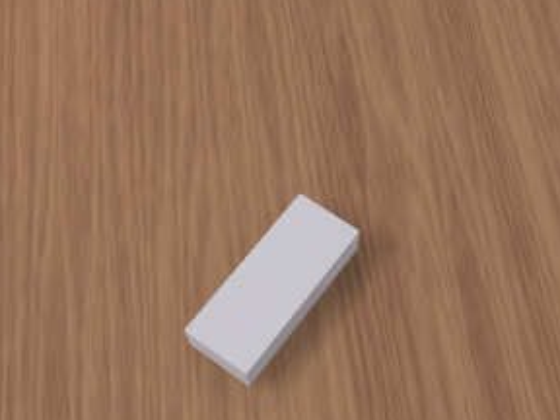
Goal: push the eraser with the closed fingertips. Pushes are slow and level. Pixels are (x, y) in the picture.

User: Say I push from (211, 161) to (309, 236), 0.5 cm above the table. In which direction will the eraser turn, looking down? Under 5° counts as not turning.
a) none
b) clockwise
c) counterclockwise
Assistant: b
